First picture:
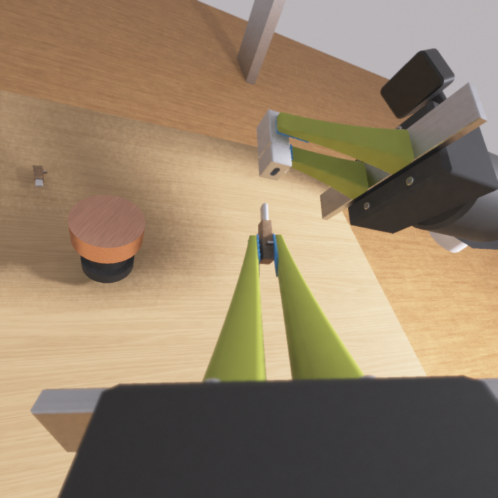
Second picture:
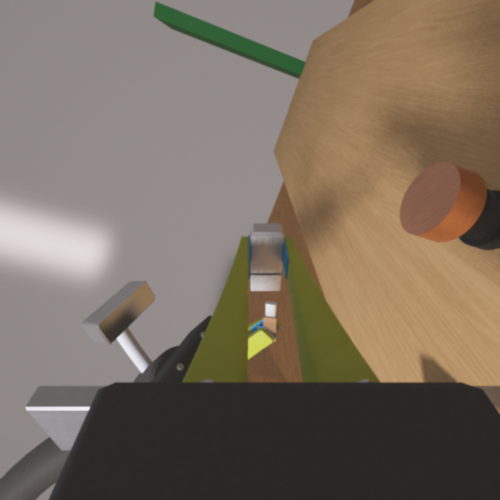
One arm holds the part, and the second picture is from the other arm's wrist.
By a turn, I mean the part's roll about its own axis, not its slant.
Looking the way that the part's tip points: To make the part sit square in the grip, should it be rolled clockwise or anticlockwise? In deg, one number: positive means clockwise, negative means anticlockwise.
-14
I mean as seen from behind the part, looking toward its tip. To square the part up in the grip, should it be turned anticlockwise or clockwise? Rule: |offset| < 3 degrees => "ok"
anticlockwise
